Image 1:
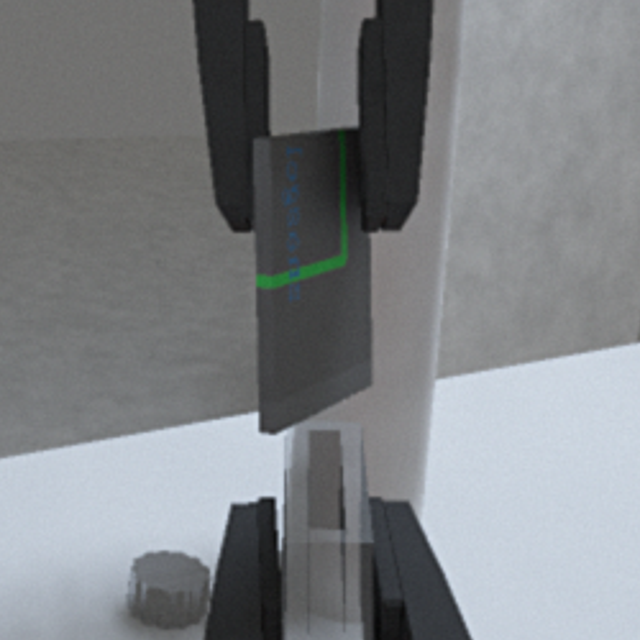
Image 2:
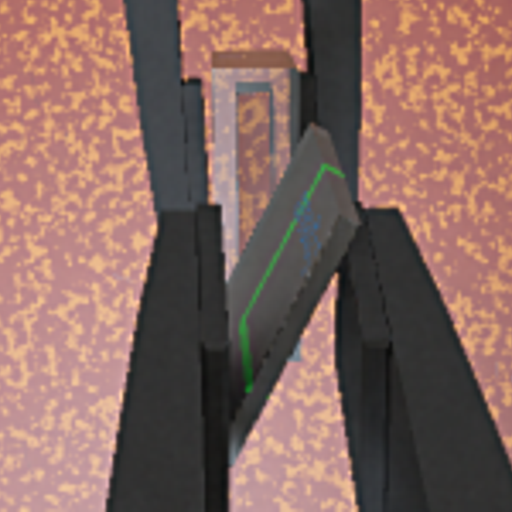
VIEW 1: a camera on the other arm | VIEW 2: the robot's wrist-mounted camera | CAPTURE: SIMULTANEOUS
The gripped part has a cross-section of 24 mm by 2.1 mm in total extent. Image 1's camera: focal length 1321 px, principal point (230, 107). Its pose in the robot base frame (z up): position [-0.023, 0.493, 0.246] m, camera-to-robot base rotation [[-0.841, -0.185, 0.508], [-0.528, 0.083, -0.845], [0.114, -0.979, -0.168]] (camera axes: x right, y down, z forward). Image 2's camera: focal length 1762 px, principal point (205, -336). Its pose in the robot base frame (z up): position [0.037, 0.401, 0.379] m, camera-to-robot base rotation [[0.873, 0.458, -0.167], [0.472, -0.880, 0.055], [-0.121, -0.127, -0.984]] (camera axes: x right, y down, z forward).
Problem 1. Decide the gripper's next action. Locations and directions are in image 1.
Tilt the gripped part's back end 7.3° to the near side, pivoting on its leading end. Twist it 28.4° counterclockwise, as seen from its back end. Shift the gripped part 0.7 mm right. Then guide it straight in.

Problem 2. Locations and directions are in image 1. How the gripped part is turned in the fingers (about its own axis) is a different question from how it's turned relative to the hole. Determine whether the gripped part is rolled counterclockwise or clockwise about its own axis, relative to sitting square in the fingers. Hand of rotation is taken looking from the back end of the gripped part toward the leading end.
clockwise
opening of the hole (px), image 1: (325, 475)
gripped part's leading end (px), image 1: (319, 408)
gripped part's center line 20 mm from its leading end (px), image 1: (316, 235)
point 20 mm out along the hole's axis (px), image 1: (326, 310)
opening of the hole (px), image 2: (256, 213)
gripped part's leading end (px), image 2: (266, 227)
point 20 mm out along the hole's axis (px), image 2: (262, 249)
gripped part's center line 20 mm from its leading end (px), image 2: (277, 293)
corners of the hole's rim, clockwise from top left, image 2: (237, 93), (273, 92), (276, 336), (239, 336)
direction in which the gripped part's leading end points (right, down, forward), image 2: [-0.02, 0.01, 1.00]
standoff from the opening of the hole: 8.2 mm
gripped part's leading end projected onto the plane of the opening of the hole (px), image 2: (263, 213)
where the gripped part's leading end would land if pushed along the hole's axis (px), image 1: (319, 475)

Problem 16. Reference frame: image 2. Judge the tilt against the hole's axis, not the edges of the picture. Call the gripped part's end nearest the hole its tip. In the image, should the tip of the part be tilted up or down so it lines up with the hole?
down

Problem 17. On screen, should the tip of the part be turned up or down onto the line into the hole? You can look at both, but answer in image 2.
down
